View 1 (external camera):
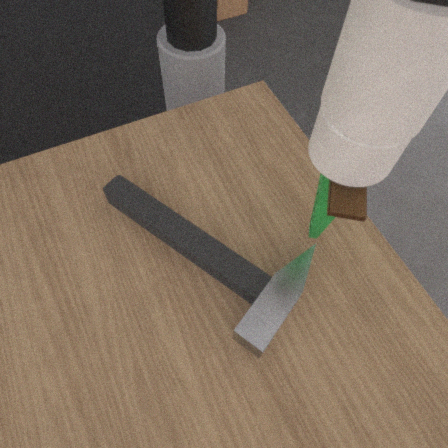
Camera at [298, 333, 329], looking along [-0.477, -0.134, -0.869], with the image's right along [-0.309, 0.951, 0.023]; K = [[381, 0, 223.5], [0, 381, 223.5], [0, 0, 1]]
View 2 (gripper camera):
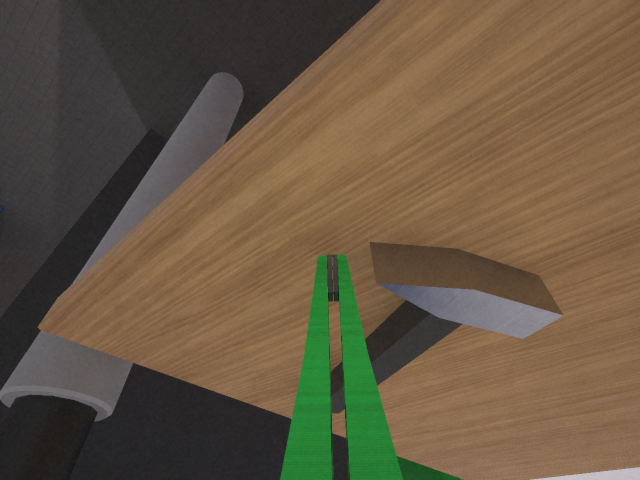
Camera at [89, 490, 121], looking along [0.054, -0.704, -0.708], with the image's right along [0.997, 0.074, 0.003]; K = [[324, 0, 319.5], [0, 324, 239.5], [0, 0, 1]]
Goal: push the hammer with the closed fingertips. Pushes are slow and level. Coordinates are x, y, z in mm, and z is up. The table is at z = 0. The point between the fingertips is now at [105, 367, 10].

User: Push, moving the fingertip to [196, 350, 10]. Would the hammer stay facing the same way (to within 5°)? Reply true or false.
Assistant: false

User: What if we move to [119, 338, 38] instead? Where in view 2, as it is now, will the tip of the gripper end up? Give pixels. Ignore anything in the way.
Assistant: [355, 336]

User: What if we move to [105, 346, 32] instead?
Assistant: [329, 317]

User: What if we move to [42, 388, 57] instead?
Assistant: [167, 309]

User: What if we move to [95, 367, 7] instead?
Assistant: [313, 253]
